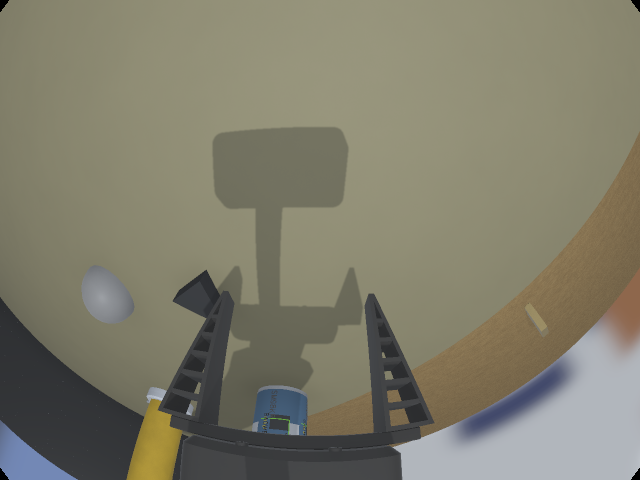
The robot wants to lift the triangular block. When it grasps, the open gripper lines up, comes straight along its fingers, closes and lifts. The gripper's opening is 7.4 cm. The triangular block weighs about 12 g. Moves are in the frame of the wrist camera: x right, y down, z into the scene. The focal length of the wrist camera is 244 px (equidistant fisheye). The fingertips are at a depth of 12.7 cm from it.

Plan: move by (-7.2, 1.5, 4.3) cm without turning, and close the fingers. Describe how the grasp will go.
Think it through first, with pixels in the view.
Open fingertips: (171, 297) and (256, 304)
Their height above the table: 0.9 cm
Way in: clear.
The fingers overlap it by 0.7 cm from their tips.
Width at the pads: 3.9 cm
Once gripped, the pads press on it about 5° from head-on.
Weight: about 12 g
Center of mass: (202, 298)
The pads can hold that.
Answer: It's held firmly, and lifts cleanly.
